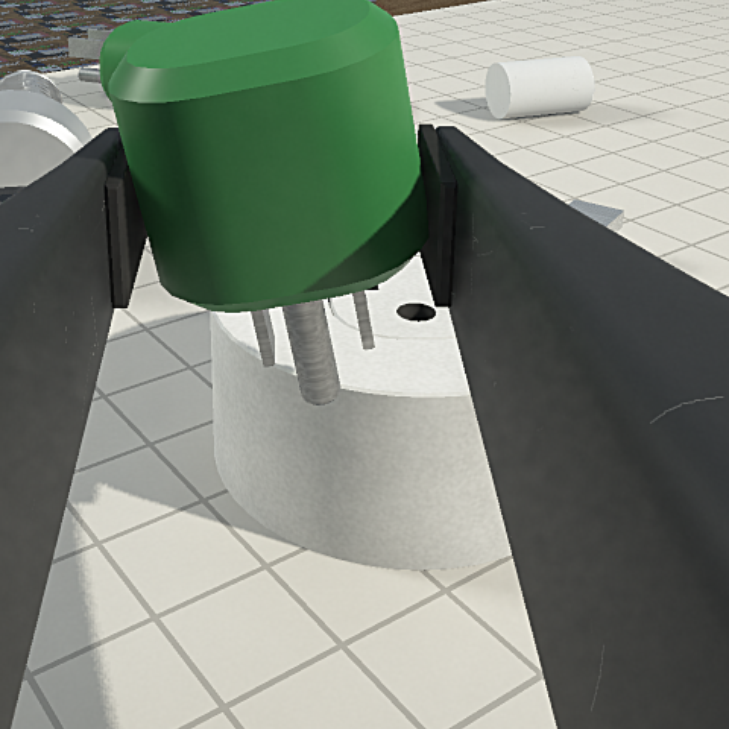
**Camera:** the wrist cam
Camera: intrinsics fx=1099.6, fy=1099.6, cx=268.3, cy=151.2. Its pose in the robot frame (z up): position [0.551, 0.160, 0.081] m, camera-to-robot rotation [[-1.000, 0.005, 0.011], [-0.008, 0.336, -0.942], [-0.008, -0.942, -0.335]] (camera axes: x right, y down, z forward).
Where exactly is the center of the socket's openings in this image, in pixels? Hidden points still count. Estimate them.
(411, 294)

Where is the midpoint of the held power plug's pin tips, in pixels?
(320, 368)

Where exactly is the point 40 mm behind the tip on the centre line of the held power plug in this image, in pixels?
(255, 64)

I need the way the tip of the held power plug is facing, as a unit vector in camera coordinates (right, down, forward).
[0.20, 0.91, 0.36]

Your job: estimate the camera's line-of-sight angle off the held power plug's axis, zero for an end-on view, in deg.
57°

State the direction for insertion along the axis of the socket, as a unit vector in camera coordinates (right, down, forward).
[0.01, 0.94, 0.34]

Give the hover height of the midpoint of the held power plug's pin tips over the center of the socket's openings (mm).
7 mm

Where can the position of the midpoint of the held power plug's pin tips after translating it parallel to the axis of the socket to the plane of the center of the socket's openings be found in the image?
(319, 419)

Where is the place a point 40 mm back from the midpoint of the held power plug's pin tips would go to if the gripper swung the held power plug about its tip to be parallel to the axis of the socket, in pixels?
(322, 53)

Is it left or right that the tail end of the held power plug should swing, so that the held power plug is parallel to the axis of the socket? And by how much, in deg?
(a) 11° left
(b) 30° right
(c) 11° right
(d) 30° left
c

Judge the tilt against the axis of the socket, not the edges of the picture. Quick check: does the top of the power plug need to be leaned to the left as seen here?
No.

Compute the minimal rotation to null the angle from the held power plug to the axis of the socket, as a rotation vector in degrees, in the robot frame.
[2, -11, 0]

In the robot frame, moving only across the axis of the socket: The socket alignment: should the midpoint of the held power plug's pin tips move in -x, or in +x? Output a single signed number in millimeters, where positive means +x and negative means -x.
-16

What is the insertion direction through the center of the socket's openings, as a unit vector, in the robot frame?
[0.00, 0.00, -1.00]

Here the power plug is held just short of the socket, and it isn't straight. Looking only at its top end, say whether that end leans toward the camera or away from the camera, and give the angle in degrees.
Toward the camera, 3°

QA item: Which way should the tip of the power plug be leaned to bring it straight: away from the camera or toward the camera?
The tip should be leaned 3° toward the camera.

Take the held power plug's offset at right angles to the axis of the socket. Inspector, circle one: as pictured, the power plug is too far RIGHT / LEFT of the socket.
Left

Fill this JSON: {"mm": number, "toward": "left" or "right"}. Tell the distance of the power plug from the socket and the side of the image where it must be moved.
{"mm": 12, "toward": "right"}

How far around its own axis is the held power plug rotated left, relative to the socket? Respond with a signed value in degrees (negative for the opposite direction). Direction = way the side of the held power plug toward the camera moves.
0

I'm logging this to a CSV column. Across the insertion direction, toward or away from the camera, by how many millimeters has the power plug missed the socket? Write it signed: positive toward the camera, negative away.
36

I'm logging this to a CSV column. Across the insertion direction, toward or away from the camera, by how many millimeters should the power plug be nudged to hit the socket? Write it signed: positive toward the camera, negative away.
-36

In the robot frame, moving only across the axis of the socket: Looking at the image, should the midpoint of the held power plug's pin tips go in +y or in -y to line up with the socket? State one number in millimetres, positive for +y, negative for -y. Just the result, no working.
-34
